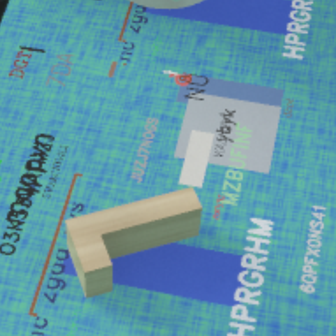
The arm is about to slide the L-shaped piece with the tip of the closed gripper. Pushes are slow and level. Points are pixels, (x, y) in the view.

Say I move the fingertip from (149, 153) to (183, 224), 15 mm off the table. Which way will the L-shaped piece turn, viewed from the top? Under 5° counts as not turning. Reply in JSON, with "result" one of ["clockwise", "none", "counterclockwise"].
{"result": "clockwise"}

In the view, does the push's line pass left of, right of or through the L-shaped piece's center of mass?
Right of it

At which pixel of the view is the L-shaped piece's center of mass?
(125, 236)

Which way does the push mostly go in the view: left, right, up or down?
down
